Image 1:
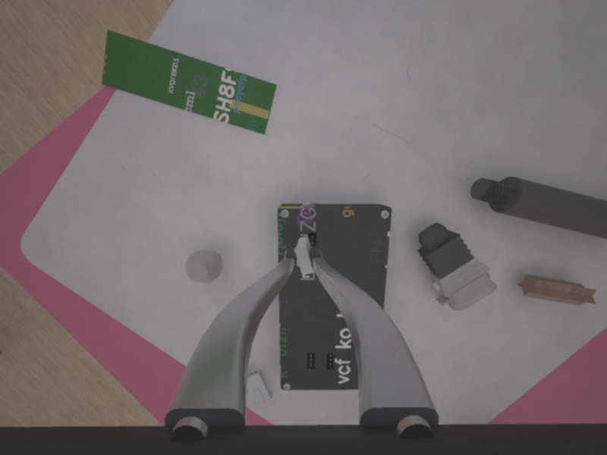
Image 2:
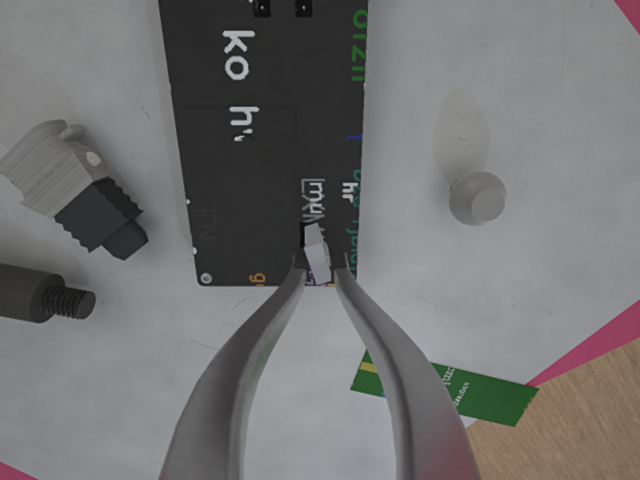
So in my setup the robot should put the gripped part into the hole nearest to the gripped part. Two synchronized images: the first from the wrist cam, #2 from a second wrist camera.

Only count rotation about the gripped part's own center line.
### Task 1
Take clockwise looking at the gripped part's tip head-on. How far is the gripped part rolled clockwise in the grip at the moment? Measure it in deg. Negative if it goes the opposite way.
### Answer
+17

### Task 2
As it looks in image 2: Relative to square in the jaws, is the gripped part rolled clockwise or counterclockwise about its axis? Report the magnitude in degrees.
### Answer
Counterclockwise, 17 deg

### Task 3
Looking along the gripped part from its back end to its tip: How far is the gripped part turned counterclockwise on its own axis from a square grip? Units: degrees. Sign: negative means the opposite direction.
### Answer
+17

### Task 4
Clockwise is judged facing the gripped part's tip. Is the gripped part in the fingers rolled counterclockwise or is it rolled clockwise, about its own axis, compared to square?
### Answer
Clockwise

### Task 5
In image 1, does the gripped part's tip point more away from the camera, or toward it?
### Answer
Away

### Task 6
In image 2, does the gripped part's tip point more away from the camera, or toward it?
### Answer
Away
